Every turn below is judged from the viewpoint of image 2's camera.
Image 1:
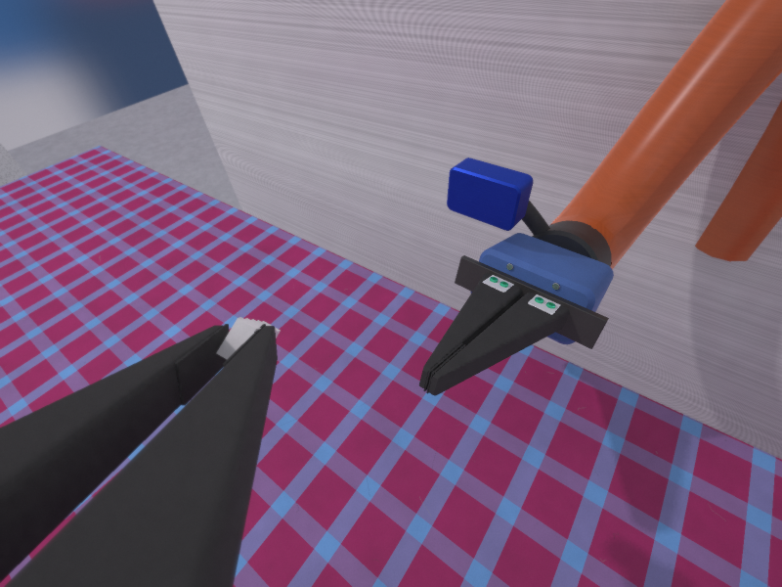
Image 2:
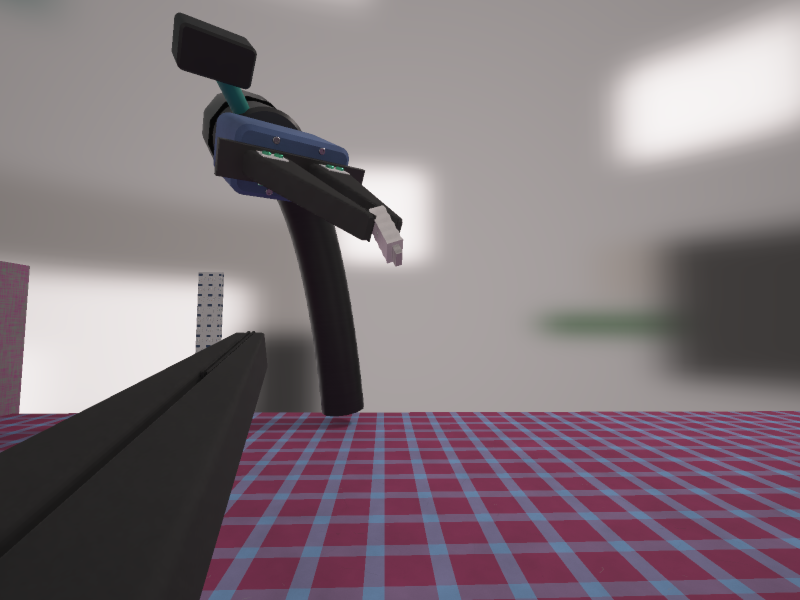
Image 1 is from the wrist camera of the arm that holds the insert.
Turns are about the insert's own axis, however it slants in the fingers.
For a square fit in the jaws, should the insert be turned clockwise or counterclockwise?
clockwise

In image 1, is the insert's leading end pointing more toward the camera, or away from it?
away

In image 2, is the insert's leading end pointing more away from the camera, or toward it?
toward

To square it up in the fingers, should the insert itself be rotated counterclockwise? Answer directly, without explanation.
no
